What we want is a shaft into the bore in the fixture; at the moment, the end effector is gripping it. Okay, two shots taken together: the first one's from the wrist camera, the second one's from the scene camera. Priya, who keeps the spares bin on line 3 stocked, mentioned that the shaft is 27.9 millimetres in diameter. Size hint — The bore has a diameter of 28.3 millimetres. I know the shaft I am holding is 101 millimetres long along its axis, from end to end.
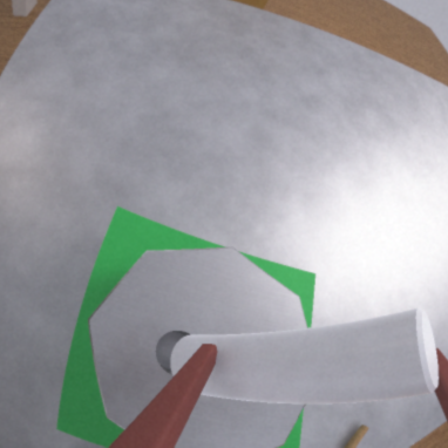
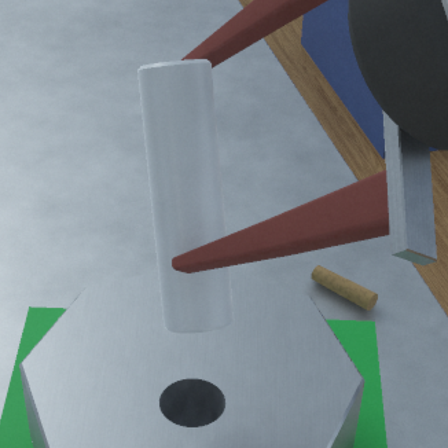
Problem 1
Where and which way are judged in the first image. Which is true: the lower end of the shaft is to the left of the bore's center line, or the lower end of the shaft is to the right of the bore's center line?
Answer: Right

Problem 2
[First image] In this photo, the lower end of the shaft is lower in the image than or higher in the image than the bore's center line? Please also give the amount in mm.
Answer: Lower, 2.6 mm

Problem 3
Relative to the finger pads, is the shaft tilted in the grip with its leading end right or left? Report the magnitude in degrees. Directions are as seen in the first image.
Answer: Left, 63 degrees

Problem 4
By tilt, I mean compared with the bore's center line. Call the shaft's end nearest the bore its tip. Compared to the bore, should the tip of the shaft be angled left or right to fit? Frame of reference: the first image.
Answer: Right.

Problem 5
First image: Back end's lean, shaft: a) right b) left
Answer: a
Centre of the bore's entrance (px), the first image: (179, 353)
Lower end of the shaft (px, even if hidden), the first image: (192, 364)
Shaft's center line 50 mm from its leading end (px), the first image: (285, 367)
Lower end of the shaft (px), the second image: (199, 326)
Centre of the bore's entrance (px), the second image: (192, 402)
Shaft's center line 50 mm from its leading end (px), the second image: (187, 200)
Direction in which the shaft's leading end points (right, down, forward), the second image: [0.10, 0.97, 0.21]
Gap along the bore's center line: 42.2 mm
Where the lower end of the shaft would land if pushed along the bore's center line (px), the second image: (198, 399)
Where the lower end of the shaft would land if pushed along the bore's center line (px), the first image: (182, 358)

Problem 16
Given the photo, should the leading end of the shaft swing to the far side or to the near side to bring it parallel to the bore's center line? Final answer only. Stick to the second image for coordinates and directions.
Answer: Far side
